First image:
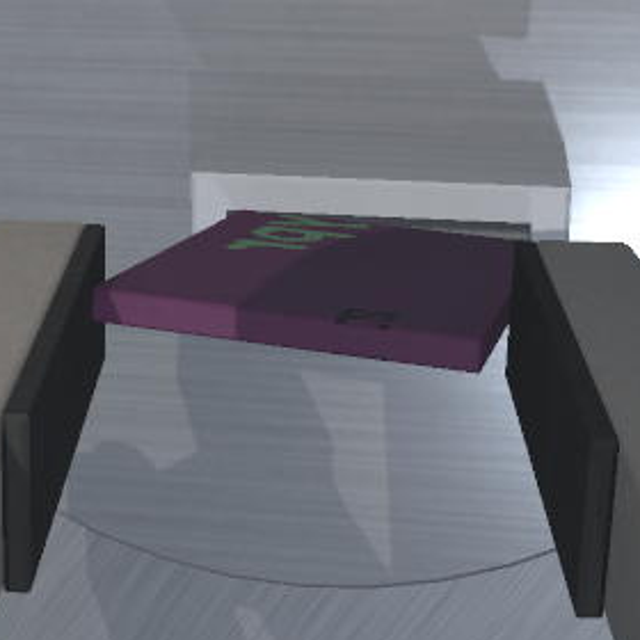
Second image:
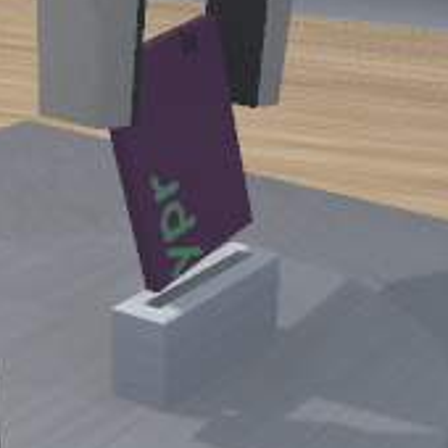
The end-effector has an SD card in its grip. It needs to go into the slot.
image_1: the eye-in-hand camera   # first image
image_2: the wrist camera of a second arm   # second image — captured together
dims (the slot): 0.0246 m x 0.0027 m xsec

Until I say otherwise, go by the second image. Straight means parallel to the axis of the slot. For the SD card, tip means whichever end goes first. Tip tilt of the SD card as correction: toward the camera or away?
As correction, the tip should be tilted 2° toward the camera.

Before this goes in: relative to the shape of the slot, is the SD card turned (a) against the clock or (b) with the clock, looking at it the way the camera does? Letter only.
b

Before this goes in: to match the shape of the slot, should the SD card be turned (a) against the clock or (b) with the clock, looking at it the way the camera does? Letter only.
a

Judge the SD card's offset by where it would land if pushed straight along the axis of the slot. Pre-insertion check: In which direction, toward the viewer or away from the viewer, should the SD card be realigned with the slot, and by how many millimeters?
Toward the viewer, 1 mm

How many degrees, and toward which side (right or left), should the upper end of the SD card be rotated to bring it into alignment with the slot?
12° to the right

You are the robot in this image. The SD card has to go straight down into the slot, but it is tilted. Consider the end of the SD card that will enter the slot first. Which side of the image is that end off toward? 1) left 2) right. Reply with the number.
2
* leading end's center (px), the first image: (387, 238)
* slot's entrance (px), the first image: (376, 232)
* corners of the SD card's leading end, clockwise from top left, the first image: (243, 208), (542, 242), (540, 268), (241, 234)
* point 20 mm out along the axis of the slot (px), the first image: (355, 325)
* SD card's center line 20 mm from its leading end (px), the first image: (326, 289)
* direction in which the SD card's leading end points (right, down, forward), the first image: [0.29, -0.10, 0.95]
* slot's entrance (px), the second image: (201, 277)
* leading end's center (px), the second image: (202, 255)
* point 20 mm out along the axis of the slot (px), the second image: (204, 144)
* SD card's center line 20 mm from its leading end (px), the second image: (175, 124)
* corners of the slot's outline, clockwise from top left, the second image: (143, 304), (238, 250), (253, 254), (159, 308)
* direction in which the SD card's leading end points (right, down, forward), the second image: [0.10, 0.88, 0.47]
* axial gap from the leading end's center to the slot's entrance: 3 mm
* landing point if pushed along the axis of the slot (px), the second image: (202, 274)
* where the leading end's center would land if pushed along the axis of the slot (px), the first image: (390, 225)

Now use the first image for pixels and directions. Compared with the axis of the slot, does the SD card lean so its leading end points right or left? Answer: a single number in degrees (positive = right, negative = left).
10
